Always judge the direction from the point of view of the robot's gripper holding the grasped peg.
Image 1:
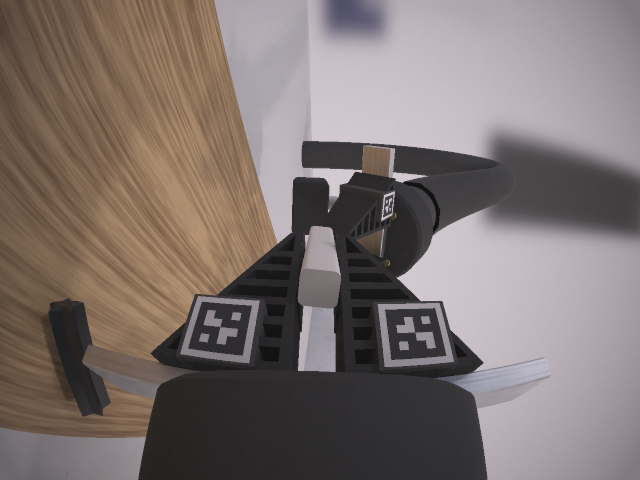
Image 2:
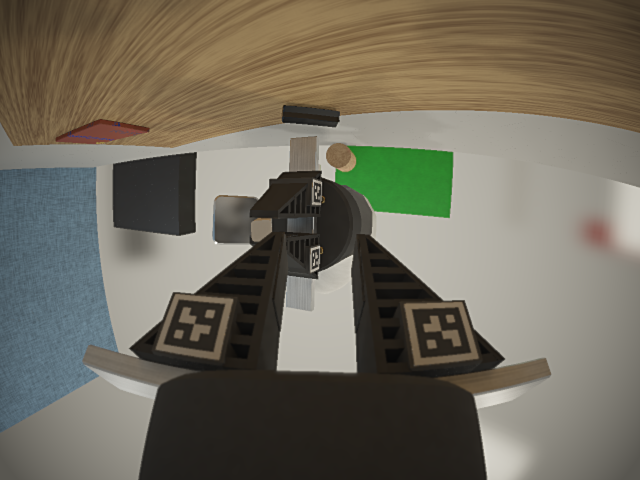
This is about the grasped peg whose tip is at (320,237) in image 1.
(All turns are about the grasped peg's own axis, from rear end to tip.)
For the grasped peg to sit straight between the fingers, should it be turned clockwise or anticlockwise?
Anticlockwise
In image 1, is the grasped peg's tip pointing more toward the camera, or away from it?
Away
